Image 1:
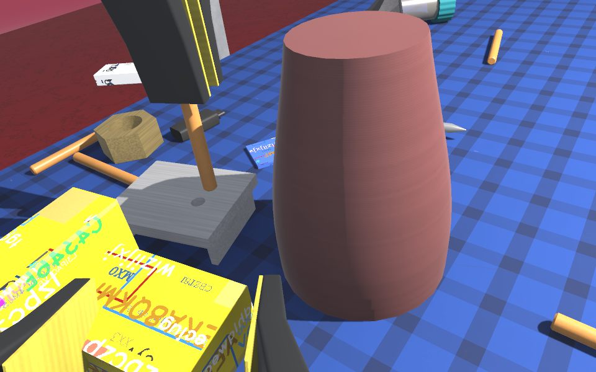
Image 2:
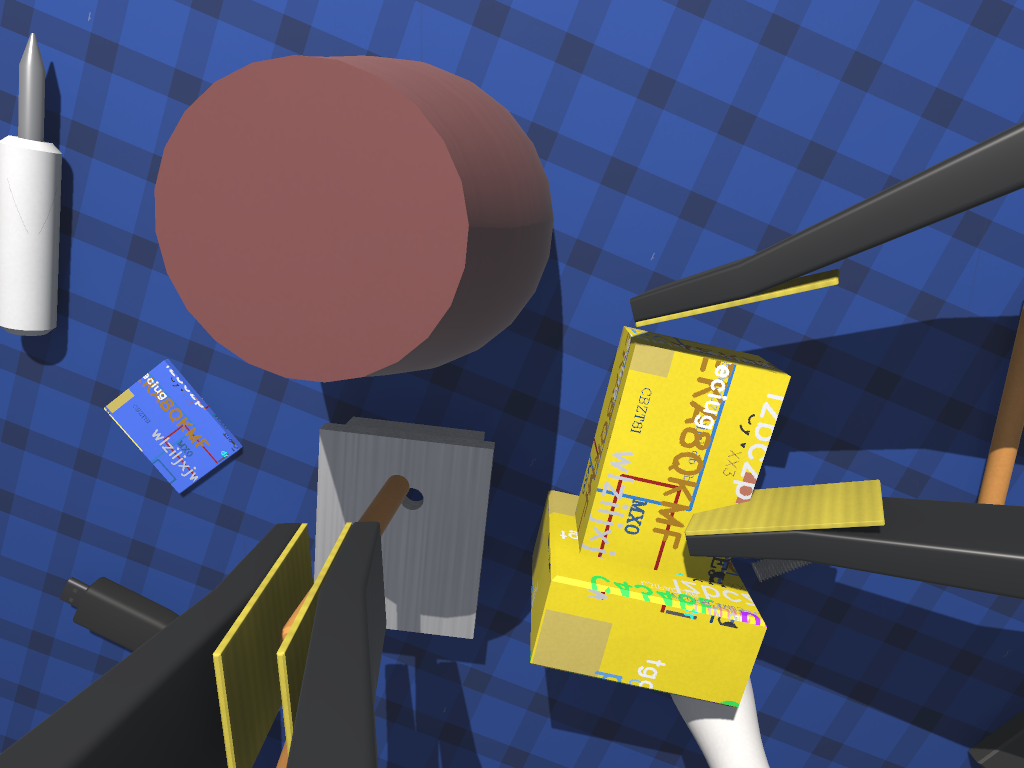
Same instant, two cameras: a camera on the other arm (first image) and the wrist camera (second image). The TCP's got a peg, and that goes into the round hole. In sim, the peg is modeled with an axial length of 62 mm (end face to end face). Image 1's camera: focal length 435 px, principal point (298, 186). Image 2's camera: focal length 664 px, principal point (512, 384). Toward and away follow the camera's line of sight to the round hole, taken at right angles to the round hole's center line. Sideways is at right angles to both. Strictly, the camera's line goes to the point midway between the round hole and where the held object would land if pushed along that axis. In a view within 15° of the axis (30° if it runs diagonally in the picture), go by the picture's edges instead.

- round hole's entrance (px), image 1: (198, 201)
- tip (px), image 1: (210, 188)
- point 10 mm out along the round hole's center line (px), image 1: (192, 183)
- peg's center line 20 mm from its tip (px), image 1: (199, 146)
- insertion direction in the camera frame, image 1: [0.11, 0.80, 0.59]
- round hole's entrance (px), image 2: (411, 499)
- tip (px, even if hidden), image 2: (398, 484)
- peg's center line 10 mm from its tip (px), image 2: (387, 502)
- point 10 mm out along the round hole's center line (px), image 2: (404, 515)
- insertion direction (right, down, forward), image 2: [0.04, -0.25, 0.97]
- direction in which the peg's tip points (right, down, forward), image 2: [0.11, -0.27, 0.96]
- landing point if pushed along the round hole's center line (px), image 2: (403, 474)
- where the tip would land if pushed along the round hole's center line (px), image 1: (214, 200)
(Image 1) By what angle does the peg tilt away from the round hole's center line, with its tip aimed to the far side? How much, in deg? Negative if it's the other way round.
-4
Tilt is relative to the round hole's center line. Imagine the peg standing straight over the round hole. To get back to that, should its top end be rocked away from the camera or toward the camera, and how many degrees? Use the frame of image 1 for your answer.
Toward the camera, 4 degrees.
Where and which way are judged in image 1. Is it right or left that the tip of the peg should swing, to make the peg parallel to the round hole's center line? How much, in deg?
1° right
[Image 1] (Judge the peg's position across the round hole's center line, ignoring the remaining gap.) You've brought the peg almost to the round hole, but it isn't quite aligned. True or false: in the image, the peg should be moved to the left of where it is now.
True
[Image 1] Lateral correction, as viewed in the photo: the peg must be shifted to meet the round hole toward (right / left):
Left
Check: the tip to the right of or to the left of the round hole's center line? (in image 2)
left
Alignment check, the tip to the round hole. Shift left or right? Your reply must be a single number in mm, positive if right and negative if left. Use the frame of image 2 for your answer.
4.7
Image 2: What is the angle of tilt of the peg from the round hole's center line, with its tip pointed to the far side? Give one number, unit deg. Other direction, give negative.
-3
